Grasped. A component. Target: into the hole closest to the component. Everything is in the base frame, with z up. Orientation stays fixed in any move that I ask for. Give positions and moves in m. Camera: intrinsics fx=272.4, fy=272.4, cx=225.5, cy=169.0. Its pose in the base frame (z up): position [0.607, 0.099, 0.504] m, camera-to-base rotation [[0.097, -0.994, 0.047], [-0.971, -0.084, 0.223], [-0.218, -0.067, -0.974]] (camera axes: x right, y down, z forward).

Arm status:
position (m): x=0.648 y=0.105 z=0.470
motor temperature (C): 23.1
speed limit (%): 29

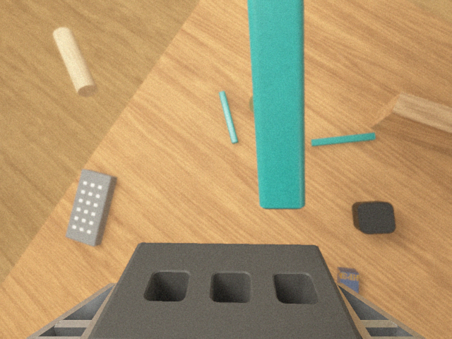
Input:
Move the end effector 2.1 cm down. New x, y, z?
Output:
x=0.648 y=0.105 z=0.449
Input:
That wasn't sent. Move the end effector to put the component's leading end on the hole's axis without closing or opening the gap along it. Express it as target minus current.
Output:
x=0.000 y=-0.004 z=0.000
